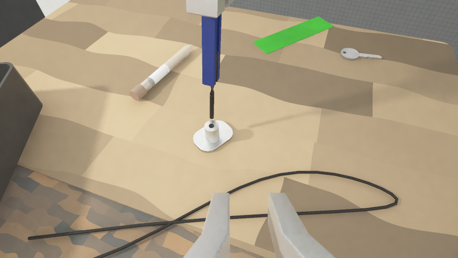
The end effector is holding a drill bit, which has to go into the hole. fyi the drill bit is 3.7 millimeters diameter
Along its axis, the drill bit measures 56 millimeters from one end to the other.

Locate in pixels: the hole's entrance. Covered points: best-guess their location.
[211, 125]

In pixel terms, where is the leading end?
[211, 117]

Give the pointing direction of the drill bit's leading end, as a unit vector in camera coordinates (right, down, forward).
[-0.05, 0.74, 0.67]

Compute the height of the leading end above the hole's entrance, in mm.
2 mm

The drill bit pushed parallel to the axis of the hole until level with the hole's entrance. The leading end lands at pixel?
[211, 119]

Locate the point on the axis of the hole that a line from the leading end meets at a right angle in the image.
[211, 124]

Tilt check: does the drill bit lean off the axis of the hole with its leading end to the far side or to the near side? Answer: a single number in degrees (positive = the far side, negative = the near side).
-8

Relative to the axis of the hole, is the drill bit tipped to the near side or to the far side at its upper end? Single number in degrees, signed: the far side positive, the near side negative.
8

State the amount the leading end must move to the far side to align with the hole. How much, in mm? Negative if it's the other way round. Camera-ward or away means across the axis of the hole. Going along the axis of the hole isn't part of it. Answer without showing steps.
-8

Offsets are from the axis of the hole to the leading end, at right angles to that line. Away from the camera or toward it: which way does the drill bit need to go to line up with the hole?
toward
